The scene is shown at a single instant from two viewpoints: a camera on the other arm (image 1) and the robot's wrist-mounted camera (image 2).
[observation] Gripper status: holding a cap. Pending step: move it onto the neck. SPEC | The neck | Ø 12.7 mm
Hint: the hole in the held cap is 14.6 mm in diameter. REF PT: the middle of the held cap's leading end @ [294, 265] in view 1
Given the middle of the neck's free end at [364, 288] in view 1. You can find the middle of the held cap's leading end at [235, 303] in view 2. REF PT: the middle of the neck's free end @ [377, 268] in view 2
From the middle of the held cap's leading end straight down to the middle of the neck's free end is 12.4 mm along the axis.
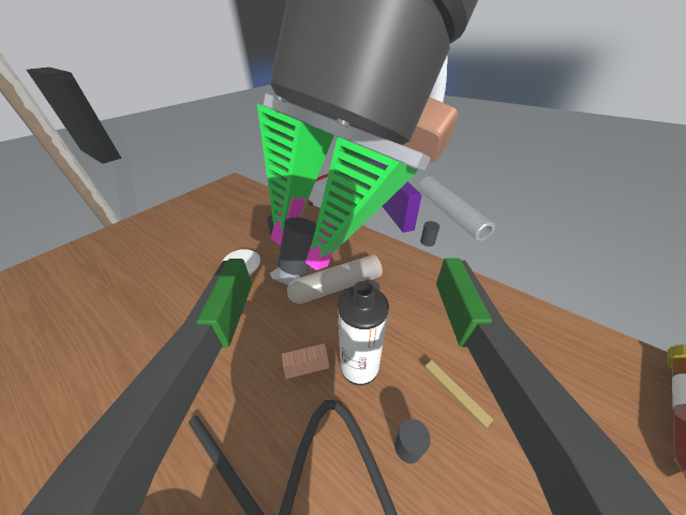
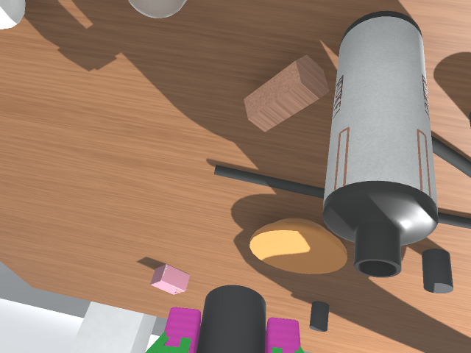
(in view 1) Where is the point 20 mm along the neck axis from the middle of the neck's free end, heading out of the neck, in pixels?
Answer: [365, 264]
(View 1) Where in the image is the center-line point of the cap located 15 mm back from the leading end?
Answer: [298, 243]
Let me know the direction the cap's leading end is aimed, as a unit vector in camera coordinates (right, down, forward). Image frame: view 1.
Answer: [-0.27, 0.82, 0.51]
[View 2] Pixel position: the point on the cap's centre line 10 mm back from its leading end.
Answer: [232, 333]
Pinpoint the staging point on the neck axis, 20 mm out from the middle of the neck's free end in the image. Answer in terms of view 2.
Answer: [376, 343]
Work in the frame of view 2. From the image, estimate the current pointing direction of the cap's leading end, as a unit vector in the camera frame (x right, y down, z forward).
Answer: [0.08, -0.60, 0.80]
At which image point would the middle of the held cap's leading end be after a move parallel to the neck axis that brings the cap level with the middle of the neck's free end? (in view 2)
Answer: [243, 266]
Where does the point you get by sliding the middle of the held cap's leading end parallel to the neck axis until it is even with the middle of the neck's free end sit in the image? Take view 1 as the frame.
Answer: [296, 279]
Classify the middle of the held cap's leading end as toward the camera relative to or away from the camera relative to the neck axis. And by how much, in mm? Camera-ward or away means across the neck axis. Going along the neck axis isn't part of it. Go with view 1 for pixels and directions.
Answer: 11.4 mm away
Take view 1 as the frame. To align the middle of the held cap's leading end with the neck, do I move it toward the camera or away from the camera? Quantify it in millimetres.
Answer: 11.4 mm toward
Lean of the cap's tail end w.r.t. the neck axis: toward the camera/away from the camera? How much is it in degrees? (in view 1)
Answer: 9 degrees away
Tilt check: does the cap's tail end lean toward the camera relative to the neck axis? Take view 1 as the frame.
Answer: no
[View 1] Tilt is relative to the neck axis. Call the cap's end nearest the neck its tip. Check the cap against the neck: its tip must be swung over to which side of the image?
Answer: Right
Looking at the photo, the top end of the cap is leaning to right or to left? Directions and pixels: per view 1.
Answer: right
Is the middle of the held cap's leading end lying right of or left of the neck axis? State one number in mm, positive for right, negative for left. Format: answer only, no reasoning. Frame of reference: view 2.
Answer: -39.4
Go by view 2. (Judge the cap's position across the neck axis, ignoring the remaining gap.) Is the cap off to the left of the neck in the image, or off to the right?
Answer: It's off to the left.
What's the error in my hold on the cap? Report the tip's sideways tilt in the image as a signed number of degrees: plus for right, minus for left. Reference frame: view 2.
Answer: -9°
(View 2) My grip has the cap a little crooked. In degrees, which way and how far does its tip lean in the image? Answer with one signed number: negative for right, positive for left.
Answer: 9°
